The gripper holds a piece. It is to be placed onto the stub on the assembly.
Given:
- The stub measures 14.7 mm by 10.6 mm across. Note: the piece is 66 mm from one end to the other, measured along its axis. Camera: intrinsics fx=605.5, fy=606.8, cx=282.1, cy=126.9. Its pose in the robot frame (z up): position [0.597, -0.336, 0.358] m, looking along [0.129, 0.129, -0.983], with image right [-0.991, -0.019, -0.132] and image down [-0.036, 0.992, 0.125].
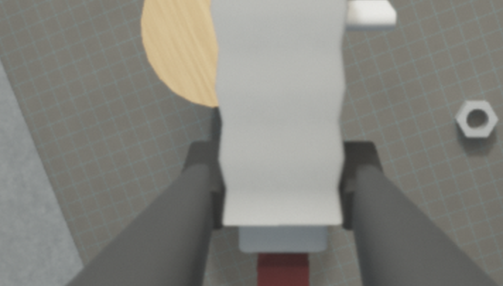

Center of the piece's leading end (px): (283, 222)
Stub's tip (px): (283, 242)
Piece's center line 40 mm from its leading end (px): (280, 32)
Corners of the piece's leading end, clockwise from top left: (245, 197), (321, 196), (327, 252), (239, 253)
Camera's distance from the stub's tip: 13.0 cm
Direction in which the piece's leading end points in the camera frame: [0.01, 0.91, 0.41]
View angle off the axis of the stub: 65°
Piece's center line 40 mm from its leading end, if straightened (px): (283, 25)
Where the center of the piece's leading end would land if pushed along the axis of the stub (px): (283, 247)

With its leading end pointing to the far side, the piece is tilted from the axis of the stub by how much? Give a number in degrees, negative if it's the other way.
10

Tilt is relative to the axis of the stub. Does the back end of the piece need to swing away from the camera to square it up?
Yes

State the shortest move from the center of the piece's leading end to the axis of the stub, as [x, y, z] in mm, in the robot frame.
[0.3, -0.3, -2.2]

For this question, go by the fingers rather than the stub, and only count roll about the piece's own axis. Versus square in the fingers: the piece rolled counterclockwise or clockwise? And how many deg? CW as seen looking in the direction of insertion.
0°

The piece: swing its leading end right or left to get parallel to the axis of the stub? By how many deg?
Left, 1°

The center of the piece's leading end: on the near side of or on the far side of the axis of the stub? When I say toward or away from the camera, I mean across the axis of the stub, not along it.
Near side

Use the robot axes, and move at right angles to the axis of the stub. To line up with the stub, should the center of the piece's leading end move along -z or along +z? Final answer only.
-z

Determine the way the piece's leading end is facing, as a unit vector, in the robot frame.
[0.01, 0.96, -0.29]

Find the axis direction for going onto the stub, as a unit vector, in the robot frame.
[0.00, 0.99, -0.13]
